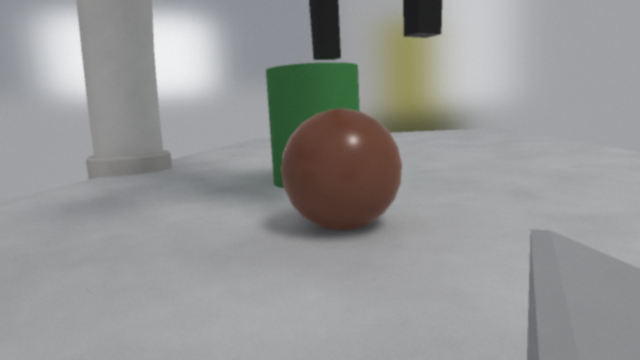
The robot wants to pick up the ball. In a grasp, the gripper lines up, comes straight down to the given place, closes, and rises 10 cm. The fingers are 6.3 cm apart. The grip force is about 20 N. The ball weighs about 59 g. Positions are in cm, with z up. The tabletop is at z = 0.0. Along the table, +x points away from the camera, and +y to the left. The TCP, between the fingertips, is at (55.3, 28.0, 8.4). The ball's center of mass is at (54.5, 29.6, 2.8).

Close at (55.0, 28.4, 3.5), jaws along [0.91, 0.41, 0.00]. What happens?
It's held firmly, and lifts cleanly.
